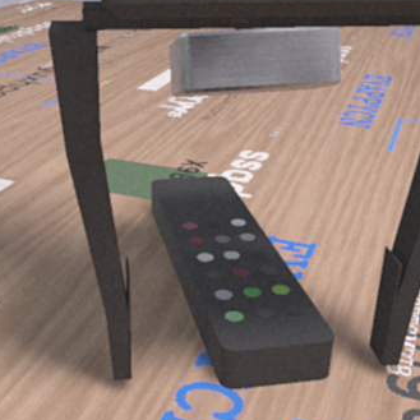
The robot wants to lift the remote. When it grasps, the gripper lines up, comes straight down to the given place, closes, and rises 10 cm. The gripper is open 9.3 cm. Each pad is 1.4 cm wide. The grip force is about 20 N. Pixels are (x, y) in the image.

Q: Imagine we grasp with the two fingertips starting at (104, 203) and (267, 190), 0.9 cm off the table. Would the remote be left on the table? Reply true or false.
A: false
